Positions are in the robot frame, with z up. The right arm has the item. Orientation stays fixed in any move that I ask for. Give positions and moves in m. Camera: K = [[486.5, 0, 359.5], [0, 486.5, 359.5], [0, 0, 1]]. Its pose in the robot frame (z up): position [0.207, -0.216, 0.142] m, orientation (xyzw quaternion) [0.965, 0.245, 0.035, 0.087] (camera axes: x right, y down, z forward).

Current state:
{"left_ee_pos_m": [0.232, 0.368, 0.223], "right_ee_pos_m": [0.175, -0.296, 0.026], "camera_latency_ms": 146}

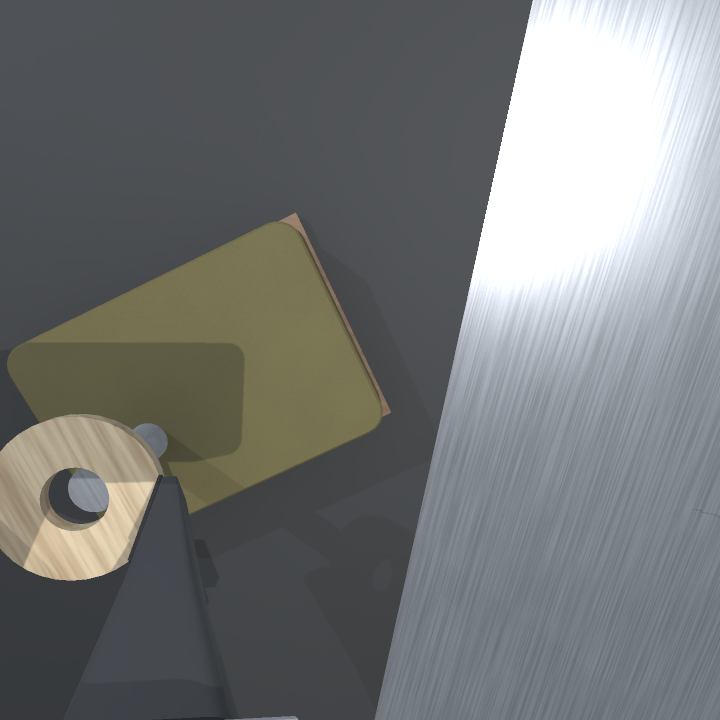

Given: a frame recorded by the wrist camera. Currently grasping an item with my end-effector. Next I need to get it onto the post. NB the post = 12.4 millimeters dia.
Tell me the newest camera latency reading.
146 ms

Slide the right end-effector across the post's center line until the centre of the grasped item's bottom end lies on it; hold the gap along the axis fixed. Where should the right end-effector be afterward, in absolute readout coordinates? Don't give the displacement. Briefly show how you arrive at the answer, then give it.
Now at [0.175, -0.296, 0.026]
Move by [0.001, -0.001, 0.000]
x: 0.175 + 0.001 = 0.176
y: -0.296 - 0.001 = -0.297
z: 0.026 + 0.000 = 0.026
Answer: [0.176, -0.297, 0.026]
